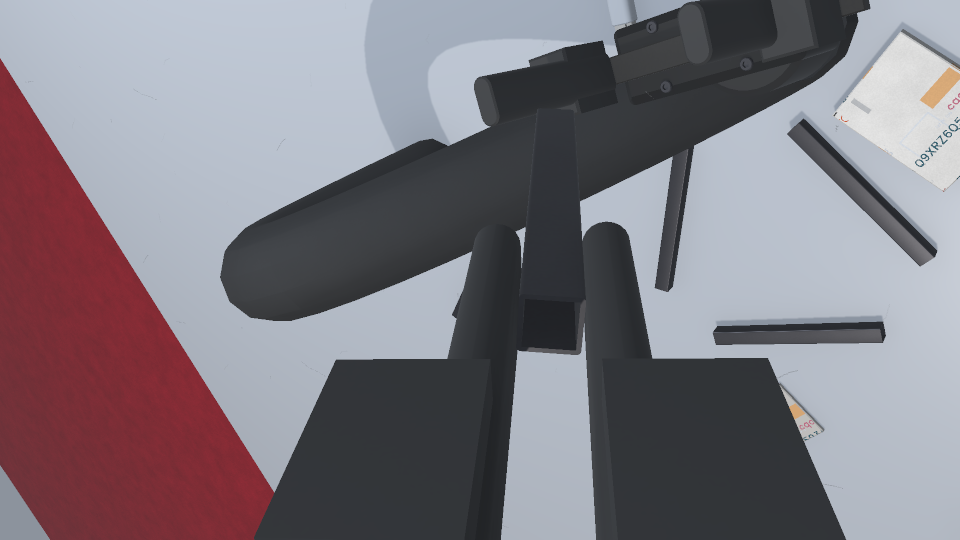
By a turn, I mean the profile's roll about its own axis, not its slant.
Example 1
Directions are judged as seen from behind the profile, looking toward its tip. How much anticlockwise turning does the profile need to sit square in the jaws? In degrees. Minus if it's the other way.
5
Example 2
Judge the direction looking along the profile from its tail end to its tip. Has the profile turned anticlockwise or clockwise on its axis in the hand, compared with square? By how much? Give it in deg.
Clockwise, 5°
